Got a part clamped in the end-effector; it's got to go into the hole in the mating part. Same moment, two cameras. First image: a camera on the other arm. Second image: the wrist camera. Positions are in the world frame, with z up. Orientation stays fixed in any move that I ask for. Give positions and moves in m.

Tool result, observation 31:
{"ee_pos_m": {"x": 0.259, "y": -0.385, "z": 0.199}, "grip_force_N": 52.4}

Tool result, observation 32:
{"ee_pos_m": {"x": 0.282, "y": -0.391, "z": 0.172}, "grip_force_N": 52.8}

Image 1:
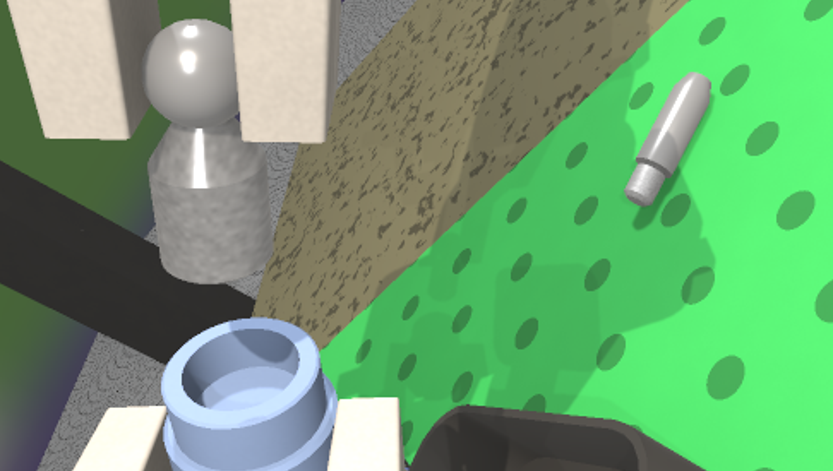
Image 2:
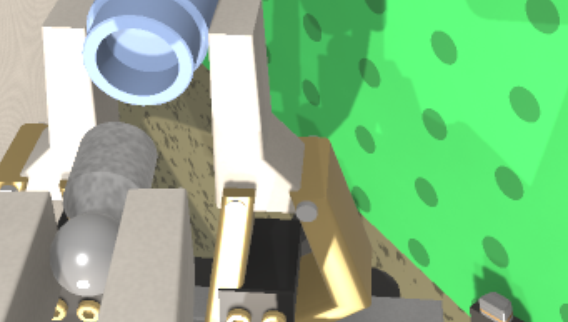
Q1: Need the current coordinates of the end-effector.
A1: {"x": 0.282, "y": -0.391, "z": 0.172}
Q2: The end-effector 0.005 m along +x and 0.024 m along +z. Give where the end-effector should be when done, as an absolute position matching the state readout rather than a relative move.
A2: {"x": 0.287, "y": -0.391, "z": 0.196}
